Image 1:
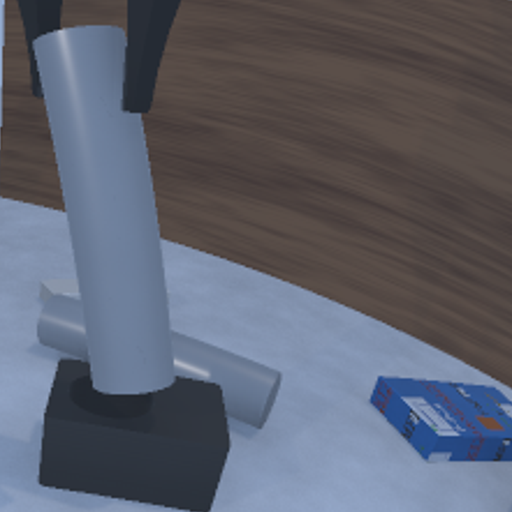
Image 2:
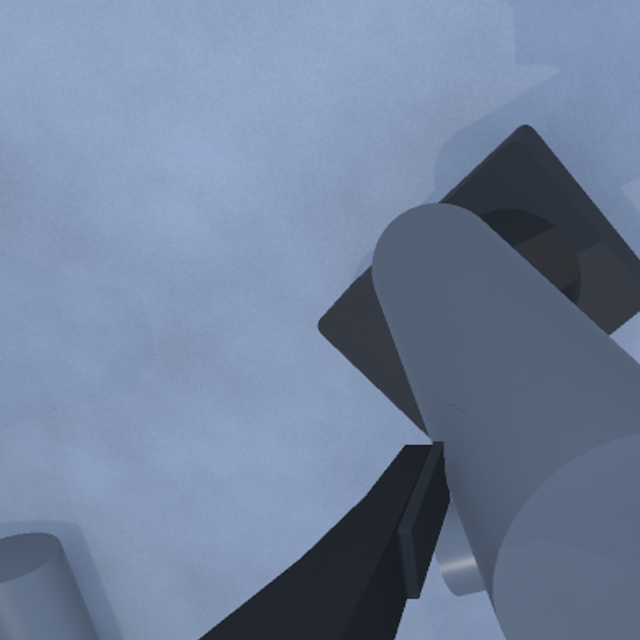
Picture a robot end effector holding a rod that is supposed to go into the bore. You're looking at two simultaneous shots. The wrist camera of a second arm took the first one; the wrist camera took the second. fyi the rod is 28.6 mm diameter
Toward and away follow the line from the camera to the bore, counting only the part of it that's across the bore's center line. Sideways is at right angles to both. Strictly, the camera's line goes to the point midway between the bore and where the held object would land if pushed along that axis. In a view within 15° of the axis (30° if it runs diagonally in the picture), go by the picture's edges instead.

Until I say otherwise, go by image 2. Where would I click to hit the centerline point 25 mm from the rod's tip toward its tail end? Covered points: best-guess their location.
(461,303)

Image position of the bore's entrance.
(511,280)

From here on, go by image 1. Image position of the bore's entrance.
(111,395)

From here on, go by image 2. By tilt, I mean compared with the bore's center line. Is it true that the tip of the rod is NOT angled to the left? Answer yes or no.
no

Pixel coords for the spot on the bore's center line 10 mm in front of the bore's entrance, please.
(507,293)

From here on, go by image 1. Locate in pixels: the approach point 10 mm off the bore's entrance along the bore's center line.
(114,371)

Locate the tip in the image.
(134,381)

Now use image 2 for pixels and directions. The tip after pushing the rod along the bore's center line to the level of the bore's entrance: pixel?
(450,255)

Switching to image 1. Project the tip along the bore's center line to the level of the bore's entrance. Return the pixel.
(127,416)

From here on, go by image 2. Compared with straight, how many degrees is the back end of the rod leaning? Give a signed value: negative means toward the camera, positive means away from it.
-9°

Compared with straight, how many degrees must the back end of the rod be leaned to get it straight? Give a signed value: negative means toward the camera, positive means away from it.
+9°

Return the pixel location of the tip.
(440,271)

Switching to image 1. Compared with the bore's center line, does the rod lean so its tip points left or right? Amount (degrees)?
15° right

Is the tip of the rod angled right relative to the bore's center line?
yes
